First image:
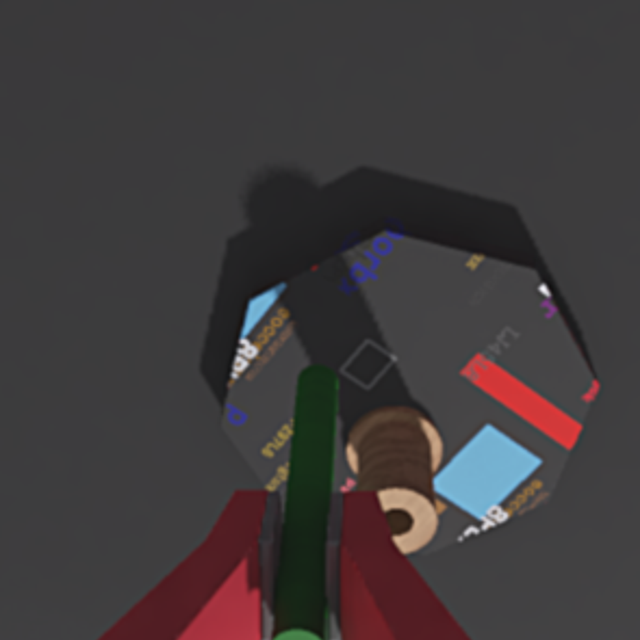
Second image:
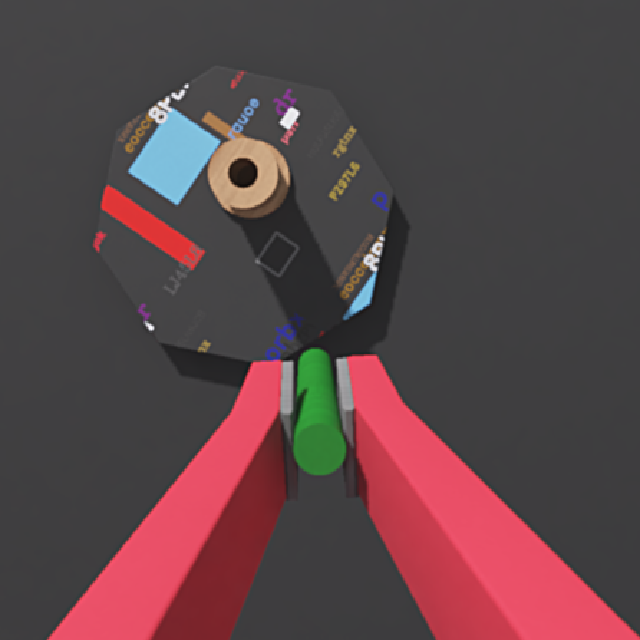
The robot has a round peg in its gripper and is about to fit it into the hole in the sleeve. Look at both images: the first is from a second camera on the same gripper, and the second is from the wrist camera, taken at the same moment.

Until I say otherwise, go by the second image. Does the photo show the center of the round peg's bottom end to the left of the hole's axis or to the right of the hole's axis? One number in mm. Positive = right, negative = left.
15.8
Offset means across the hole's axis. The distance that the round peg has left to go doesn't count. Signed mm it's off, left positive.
-15.8 mm
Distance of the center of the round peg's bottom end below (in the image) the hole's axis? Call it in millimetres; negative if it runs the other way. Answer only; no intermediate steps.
39.9
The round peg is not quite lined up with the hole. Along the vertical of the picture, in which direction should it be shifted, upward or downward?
Upward
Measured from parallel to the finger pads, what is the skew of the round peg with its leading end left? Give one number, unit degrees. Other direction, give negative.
0
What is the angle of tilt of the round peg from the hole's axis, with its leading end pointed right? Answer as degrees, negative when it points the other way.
0
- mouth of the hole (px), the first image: [396, 522]
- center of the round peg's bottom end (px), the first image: [317, 382]
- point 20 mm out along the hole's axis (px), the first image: [397, 589]
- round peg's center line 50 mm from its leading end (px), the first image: [302, 580]
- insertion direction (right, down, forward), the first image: [0.01, -0.57, 0.82]
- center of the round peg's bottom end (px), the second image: [315, 364]
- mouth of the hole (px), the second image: [243, 172]
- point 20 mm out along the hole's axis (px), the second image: [235, 166]
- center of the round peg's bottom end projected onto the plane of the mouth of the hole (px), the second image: [314, 351]
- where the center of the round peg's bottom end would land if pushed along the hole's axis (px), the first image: [321, 332]
